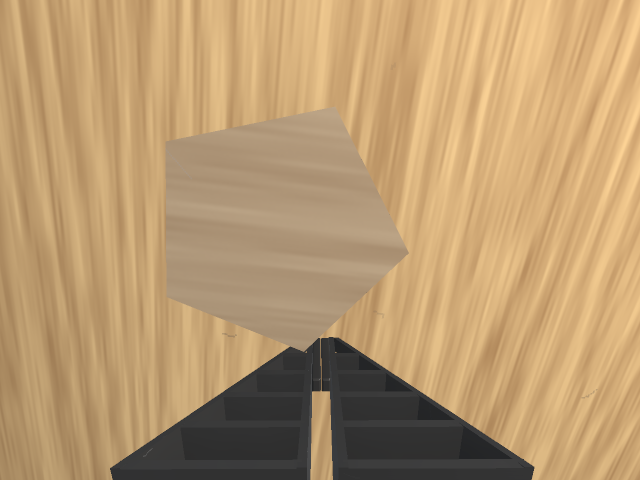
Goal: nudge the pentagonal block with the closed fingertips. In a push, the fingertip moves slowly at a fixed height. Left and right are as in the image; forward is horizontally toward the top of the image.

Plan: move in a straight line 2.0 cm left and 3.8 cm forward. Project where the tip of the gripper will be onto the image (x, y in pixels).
(252, 232)

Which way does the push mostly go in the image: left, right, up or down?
up

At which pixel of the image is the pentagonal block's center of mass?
(286, 213)

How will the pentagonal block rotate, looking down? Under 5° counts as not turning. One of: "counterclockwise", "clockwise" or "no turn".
clockwise
